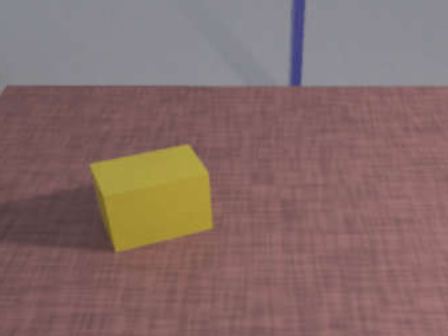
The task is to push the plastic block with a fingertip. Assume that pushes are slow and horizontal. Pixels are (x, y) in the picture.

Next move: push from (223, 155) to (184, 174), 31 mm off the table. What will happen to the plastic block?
It slides along with almost no turn.
